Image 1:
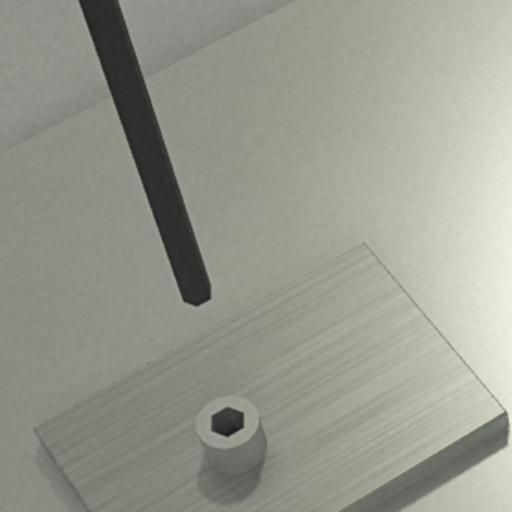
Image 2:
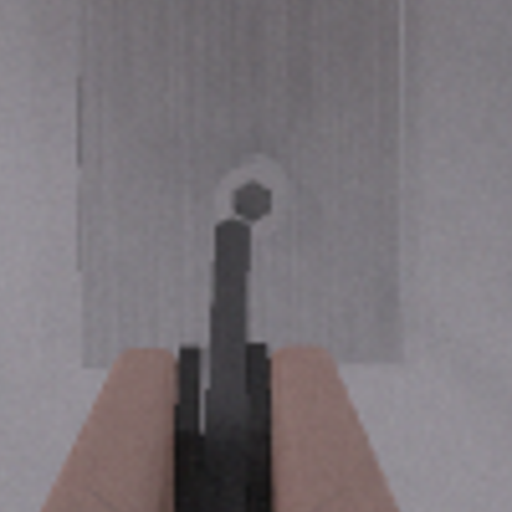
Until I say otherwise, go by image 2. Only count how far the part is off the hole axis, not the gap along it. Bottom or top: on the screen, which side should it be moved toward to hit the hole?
bottom
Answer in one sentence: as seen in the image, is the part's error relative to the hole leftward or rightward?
Its error is leftward.
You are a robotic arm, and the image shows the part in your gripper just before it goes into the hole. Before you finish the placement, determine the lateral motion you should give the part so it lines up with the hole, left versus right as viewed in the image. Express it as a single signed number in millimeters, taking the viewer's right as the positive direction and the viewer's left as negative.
+1.6 mm
